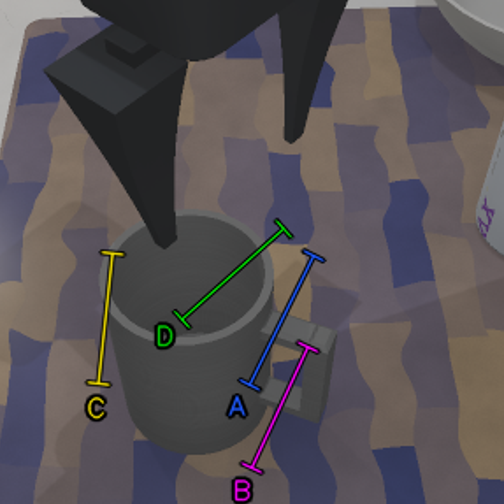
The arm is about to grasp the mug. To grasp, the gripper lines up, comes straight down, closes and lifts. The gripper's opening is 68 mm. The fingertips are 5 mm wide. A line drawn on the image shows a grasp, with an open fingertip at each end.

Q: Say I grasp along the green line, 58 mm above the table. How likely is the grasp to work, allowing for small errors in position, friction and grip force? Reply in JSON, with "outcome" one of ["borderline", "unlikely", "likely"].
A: {"outcome": "likely"}
